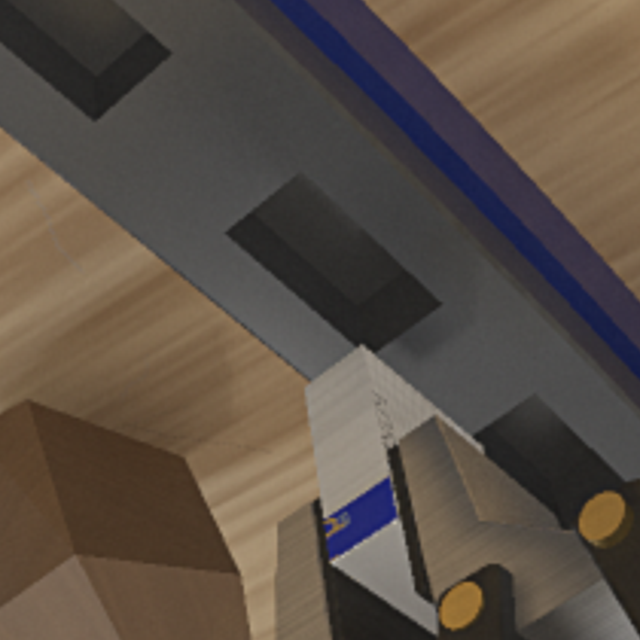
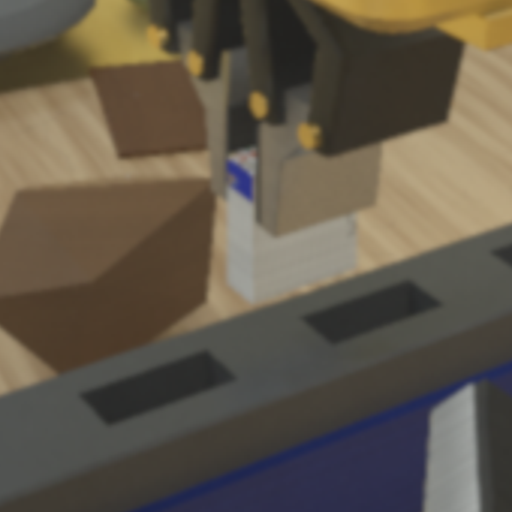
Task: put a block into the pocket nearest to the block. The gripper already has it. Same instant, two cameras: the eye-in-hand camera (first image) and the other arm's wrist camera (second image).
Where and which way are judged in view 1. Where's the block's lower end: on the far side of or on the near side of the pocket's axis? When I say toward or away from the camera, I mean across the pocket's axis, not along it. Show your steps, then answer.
View 1: leading end at (396, 417), pocket at (337, 269)
View 2: leading end at (292, 276), pocket at (372, 311)
Let g be the gap along the axis, d the offset away from view 1's camera, and s the offset to the right in view 1
s ≈ 3.1 mm
In view 1 it looks 18.9 mm out along the axis: 0.6 g + 0.8 d - 0.01 s = 18.9
In view 2 it looks 6.2 mm out along the axis: 0.85 g - 0.06 d - 0.52 s = 6.2
Solving: g = 10.3 mm, d = 15.9 mm
=> Far side
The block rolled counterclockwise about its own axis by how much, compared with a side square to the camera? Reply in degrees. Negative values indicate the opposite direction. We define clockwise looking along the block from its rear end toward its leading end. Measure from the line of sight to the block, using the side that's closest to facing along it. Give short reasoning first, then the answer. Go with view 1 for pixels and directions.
Across its leading end, its midline runs from (368, 437) to (424, 397)
Square to the camera, that would run from (360, 426) to (432, 409)
So it's rolled about 29° counterclockwise
=> 29
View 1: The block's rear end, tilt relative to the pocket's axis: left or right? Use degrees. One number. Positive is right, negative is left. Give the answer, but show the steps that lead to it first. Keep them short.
Leading end at (396, 417)
10 mm back along its center line: (409, 476)
If it were straight, that would be at (409, 476)
The difference has a component of 0.0 px right
At about 8.66 px/mm, that's 0.0 / 8.66 = 0.0 mm
Its rear end leans asin(0.0 / 10) = 0° that way
=> 0
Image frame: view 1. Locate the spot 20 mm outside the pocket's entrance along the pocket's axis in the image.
(359, 379)
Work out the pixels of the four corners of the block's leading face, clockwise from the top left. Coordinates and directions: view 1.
(304, 387), (361, 344), (482, 446), (427, 484)
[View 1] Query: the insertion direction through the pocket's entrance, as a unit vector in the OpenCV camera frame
[0.00, -0.60, 0.80]
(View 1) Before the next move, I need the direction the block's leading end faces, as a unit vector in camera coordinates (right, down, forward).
[0.00, -0.60, 0.80]
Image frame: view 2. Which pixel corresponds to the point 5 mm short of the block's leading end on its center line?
(293, 254)
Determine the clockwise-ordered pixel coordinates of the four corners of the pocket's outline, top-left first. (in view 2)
(298, 317), (409, 279), (444, 305), (332, 345)
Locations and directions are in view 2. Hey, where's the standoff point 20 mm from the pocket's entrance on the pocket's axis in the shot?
(374, 222)
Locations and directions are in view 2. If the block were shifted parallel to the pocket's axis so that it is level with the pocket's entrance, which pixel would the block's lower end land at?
(292, 322)
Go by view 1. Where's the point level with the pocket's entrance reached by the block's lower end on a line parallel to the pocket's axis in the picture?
(383, 363)
